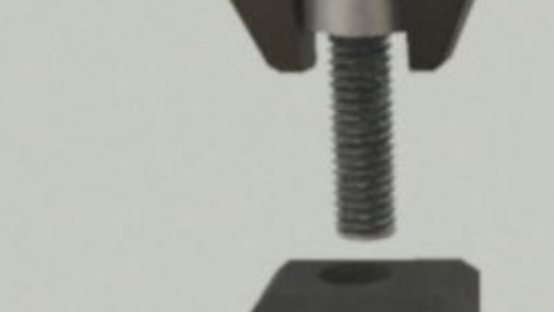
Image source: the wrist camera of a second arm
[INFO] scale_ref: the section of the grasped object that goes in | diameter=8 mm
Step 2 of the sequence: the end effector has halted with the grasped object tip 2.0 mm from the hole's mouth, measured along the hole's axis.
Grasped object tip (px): x=365, y=233
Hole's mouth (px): x=354, y=273
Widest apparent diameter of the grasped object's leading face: 62 px
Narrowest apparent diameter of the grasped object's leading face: 17 px
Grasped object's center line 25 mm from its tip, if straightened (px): x=354, y=21
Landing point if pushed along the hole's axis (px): x=366, y=249
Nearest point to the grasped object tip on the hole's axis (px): x=353, y=256

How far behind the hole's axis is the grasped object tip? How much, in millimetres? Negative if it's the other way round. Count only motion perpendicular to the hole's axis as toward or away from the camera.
10

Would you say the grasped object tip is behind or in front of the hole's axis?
Behind

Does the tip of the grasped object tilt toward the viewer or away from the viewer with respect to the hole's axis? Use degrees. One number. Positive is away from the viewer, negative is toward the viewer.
0

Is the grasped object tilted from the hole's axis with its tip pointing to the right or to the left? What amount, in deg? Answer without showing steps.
Left, 1°

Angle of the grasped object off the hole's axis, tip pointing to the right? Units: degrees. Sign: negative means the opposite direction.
-1
